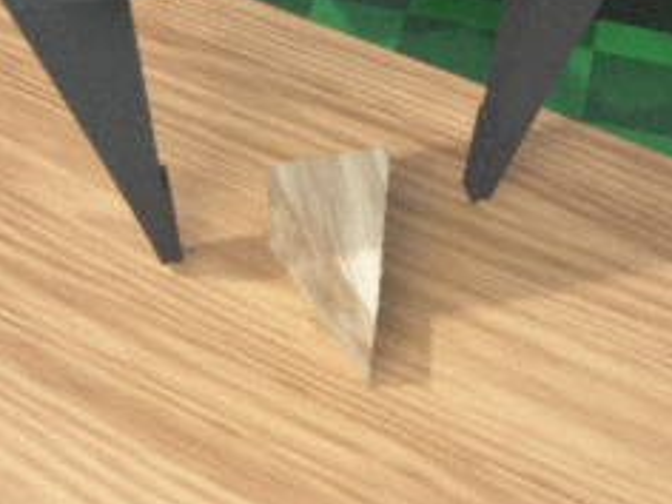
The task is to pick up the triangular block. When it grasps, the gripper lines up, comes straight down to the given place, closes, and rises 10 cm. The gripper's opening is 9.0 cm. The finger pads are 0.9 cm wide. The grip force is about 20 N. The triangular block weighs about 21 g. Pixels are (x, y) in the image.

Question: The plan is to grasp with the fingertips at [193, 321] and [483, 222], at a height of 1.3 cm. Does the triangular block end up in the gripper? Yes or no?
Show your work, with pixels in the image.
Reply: Way in: clear.
The fingers overlap it by 2.6 cm from their tips.
Width at the pads: 2.3 cm
Once gripped, the pads press on it about 20° from head-on.
Weight: about 21 g
Center of mass: [340, 247], 0.4 cm horizontally from the middle of where it's gripped
The pads can hold that.
Answer: Yes
